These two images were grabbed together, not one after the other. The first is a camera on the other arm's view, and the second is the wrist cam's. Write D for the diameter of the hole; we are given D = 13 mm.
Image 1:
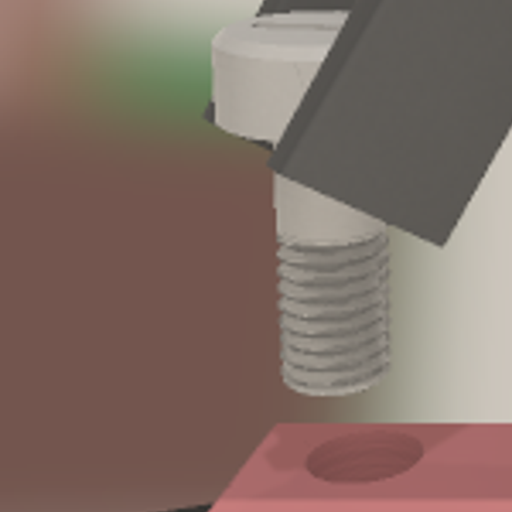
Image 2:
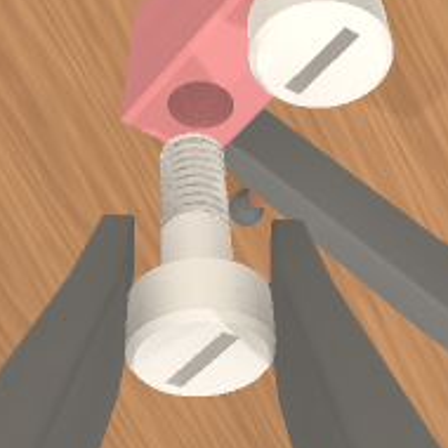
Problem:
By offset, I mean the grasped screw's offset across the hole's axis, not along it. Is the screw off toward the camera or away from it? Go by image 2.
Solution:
away

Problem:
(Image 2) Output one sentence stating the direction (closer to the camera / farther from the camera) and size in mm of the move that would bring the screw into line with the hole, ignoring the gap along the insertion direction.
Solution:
Move it 2.4 mm closer to the camera.

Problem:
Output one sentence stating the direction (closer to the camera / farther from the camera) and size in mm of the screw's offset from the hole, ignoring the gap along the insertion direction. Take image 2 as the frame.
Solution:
The screw is 2.4 mm farther from the camera.

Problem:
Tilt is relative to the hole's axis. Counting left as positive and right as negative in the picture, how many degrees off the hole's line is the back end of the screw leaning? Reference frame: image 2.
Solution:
-4°

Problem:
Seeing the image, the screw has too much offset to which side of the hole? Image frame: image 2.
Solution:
The left
